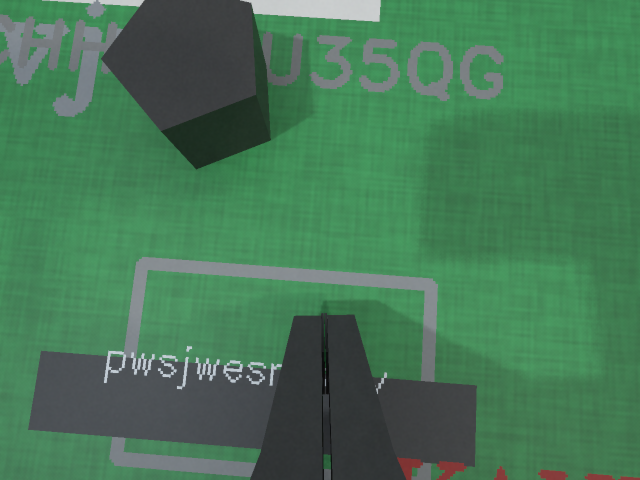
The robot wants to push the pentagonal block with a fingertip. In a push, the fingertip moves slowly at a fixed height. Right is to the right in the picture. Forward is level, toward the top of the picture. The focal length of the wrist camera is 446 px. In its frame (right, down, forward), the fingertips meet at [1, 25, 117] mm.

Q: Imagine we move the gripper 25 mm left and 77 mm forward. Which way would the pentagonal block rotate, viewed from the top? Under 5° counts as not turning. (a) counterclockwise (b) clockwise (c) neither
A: a
